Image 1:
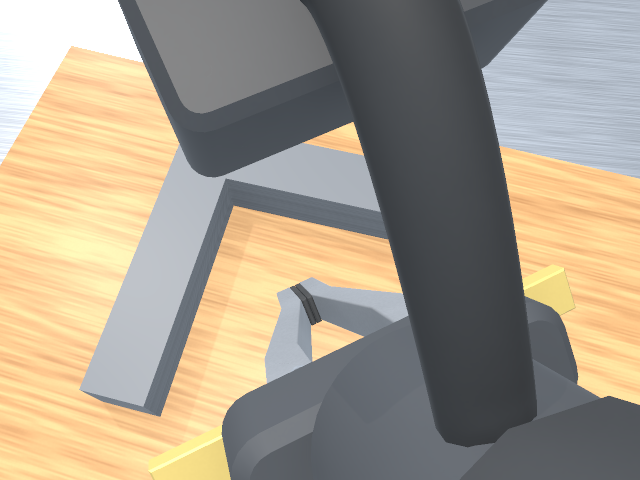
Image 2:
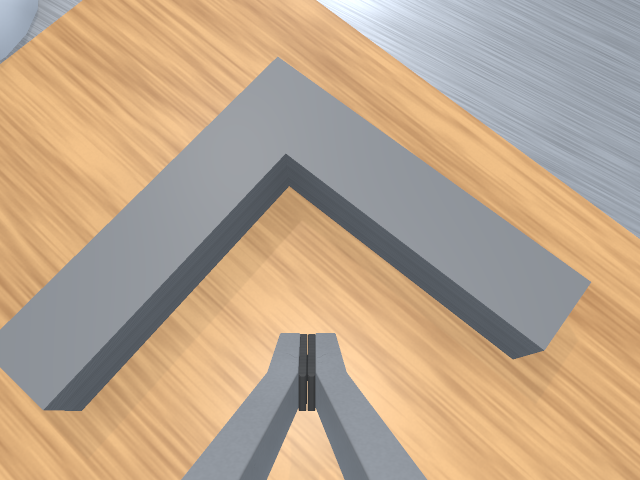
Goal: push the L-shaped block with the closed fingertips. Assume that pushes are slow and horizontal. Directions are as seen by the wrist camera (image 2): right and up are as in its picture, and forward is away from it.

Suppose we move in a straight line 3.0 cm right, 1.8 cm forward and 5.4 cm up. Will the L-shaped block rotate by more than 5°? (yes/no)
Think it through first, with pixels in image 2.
The push goes from (307, 350) to (402, 167).
In image 2, it goes mostly up.
The center of mass is at (287, 228).
The push's line passes right of the center of mass.
Pushing up, right of the center of mass, turns it counterclockwise.
Answer: yes
